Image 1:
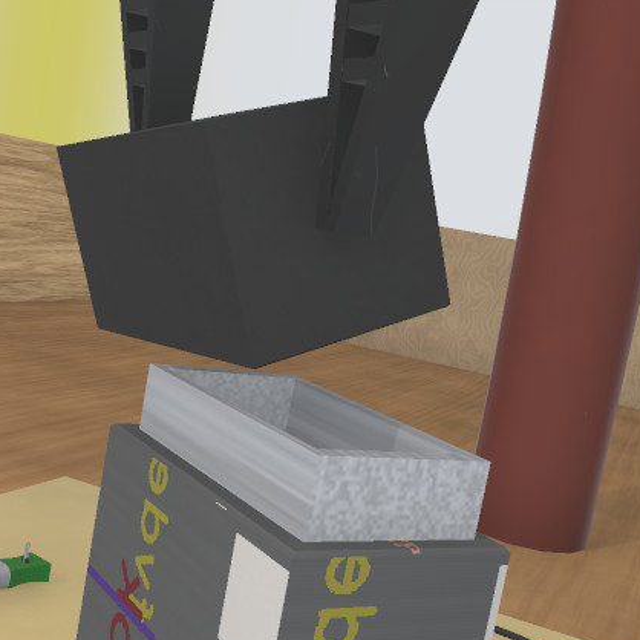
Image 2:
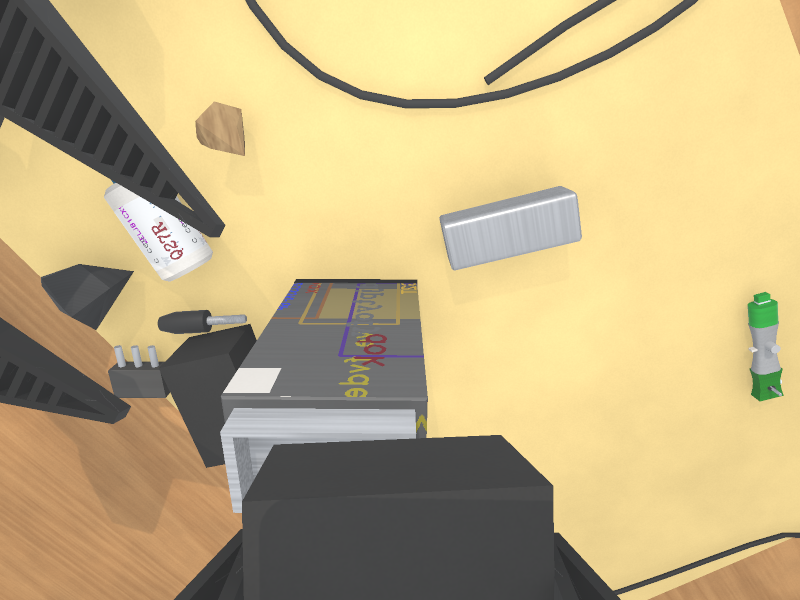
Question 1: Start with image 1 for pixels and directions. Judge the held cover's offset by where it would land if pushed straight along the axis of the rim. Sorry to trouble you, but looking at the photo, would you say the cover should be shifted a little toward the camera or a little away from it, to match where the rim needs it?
toward

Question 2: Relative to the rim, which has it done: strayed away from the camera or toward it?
away

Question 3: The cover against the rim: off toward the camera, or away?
away

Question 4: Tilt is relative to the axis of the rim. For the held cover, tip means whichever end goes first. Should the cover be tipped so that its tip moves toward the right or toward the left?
Its tip should move toward the left.

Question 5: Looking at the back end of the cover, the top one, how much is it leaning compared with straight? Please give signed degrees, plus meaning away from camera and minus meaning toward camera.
-7°

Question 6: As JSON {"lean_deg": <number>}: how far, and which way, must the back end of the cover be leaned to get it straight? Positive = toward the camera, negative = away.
{"lean_deg": -7}

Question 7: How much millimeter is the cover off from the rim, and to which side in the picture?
9 mm to the left

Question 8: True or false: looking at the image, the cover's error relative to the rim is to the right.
False
